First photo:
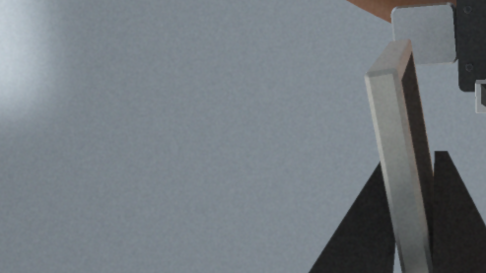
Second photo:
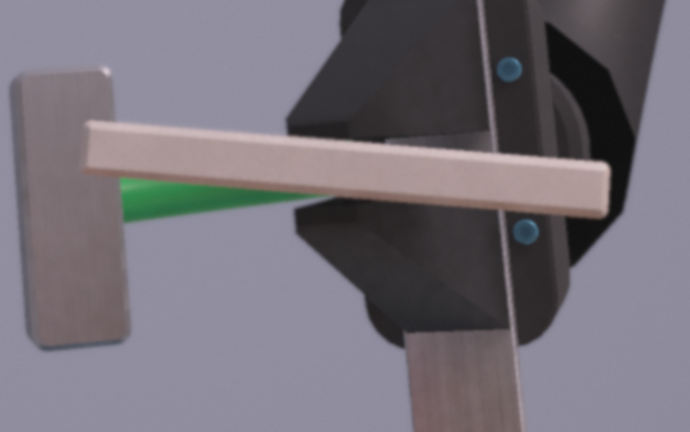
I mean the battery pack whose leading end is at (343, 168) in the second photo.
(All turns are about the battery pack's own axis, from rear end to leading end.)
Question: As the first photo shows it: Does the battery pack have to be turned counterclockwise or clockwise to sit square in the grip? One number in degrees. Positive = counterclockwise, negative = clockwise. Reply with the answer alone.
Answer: -9
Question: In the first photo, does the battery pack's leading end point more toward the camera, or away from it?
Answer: Away
